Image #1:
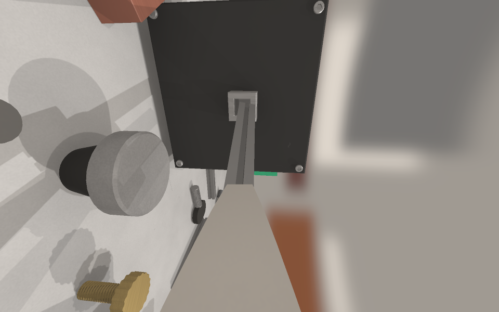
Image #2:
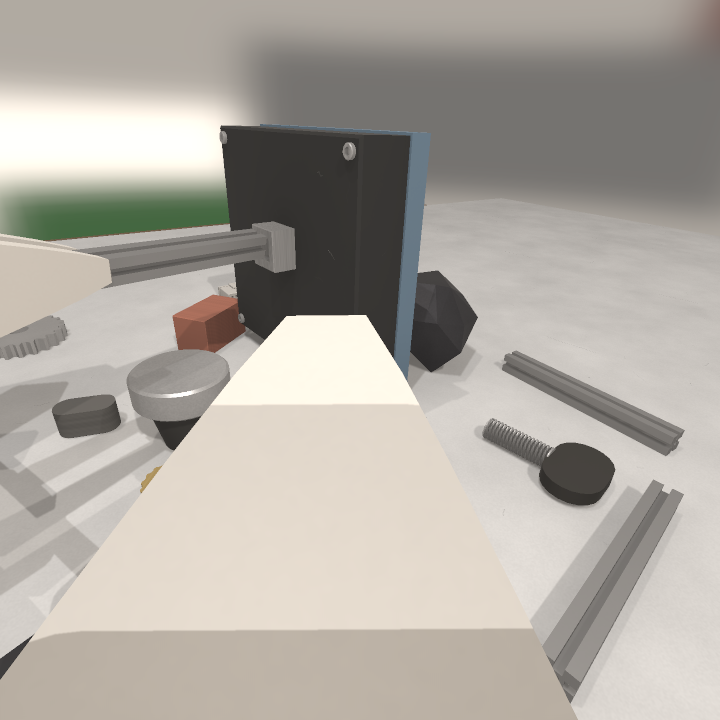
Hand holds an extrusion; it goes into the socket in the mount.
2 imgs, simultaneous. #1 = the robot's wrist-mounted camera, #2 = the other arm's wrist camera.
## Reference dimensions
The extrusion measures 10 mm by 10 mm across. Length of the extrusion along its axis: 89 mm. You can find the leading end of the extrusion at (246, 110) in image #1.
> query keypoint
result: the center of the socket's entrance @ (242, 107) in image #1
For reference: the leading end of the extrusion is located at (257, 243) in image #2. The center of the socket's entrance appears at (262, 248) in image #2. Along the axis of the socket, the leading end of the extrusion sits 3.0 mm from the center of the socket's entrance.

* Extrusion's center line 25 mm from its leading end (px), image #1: (244, 130)
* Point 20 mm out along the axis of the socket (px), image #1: (237, 113)
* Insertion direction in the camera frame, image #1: [0.10, -0.41, 0.91]
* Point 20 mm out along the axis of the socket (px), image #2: (221, 254)
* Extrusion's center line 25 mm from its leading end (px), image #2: (212, 250)
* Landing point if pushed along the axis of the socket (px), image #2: (263, 242)
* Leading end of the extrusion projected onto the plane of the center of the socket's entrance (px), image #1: (246, 109)

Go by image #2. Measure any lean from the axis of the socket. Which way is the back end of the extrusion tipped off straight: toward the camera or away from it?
The back end is tipped toward the camera.

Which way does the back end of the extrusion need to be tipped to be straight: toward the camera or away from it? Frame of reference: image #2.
The back end needs to be tipped away from the camera.

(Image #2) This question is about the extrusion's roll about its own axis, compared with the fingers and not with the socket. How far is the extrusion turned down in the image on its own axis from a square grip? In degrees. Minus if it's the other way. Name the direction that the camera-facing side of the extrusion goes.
11

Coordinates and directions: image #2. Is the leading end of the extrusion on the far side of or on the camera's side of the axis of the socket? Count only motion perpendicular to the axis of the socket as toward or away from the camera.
Camera's side

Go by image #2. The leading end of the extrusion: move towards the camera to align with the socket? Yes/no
No

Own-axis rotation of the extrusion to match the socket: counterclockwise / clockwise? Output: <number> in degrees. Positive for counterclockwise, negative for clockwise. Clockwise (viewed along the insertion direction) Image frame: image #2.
11

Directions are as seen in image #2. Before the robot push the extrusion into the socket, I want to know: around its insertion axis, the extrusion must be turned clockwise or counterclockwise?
Counterclockwise

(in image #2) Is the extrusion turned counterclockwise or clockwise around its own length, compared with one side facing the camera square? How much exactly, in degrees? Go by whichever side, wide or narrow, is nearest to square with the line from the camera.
27° clockwise

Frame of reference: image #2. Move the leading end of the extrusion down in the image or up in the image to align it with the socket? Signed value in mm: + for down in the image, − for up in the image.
2

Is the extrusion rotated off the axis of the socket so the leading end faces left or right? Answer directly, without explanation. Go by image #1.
Left

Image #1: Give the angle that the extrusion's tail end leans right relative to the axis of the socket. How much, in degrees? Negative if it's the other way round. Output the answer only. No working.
4
